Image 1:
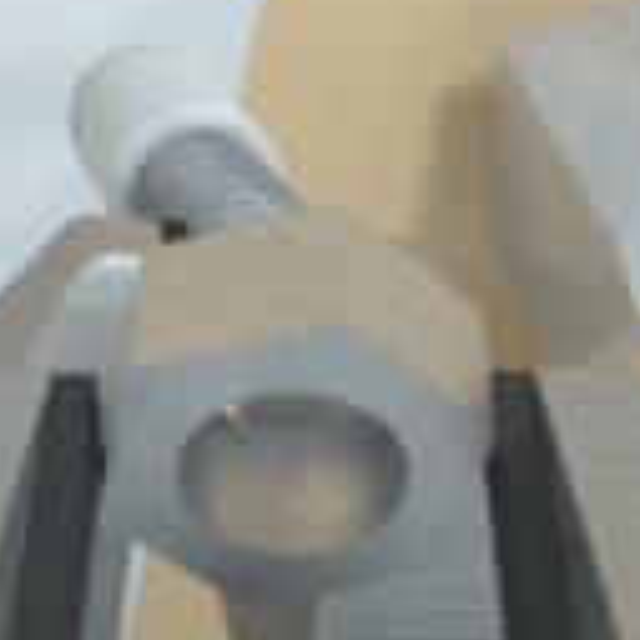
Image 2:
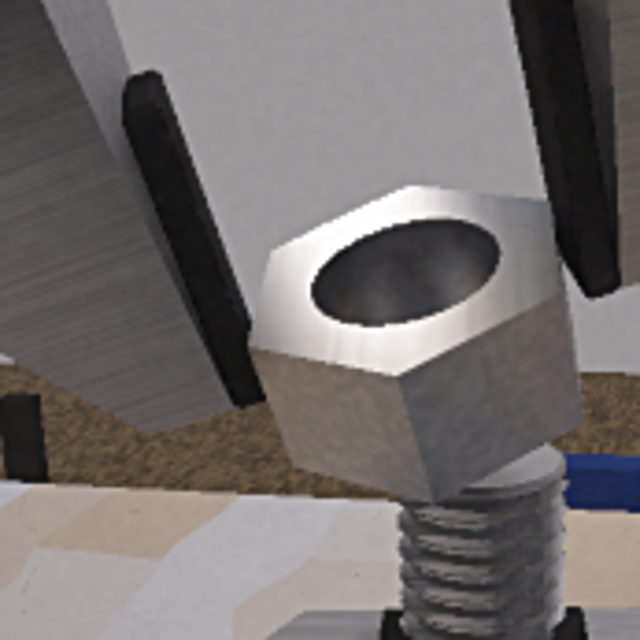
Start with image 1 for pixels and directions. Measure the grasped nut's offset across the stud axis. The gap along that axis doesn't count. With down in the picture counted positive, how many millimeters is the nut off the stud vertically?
-2.1 mm
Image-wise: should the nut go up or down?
Down
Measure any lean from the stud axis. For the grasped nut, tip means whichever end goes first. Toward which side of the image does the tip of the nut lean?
Right
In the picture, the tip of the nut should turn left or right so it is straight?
left
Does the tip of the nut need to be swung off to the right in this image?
No.
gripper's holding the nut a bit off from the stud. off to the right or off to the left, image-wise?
to the left
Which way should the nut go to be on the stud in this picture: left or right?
right
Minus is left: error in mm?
-2.5 mm
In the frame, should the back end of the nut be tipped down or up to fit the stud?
up
